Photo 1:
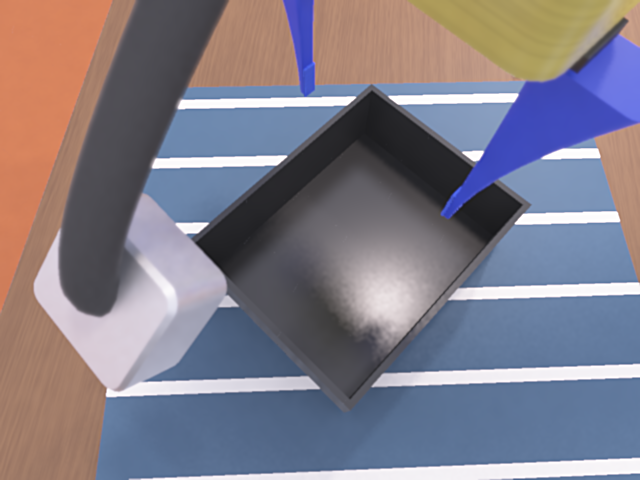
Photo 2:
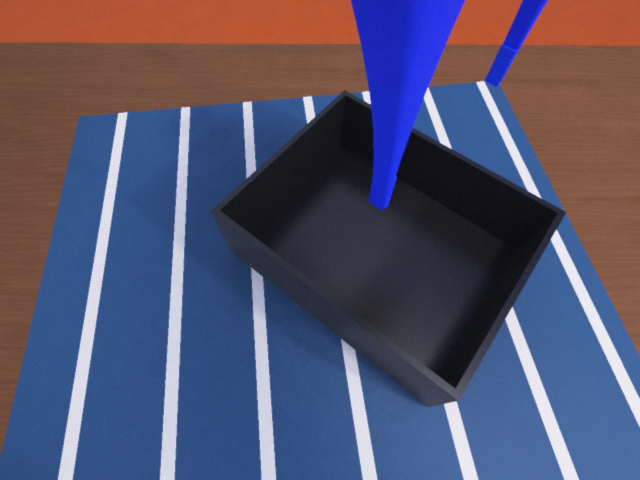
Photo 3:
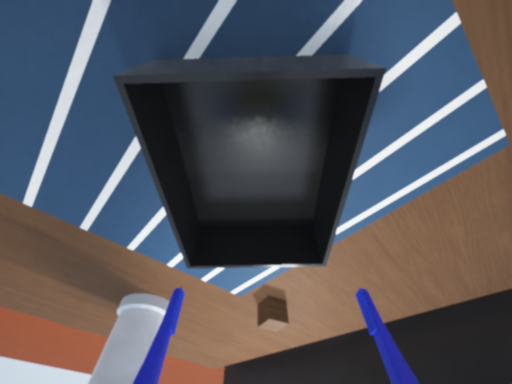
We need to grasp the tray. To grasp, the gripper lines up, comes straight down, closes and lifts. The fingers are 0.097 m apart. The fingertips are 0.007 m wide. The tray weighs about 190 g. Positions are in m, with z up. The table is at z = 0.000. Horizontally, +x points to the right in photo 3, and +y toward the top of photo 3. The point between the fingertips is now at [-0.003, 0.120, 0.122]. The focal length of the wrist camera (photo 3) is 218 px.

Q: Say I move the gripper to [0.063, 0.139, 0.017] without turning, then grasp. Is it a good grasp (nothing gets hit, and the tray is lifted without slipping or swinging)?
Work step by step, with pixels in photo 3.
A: Open fingertips: [285, 164] and [394, 165]
Their height above the table: 0.017 m
Way in: clear.
The fingers overlap it by 0.040 m from their tips.
Width at the pads: 0.003 m
Once gripped, the pads press on it head-on.
Weight: about 190 g
Center of mass: [253, 174], 0.069 m horizontally from the middle of where it's gripped
The pads can hold that.
Answer: Yes

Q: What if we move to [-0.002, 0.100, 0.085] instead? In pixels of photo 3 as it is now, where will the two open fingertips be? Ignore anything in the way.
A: [203, 256] and [332, 256]

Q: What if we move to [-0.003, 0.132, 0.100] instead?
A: [189, 244] and [349, 245]

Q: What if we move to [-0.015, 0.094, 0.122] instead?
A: [174, 311] and [327, 312]

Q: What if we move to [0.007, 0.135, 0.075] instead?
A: [212, 211] and [353, 212]
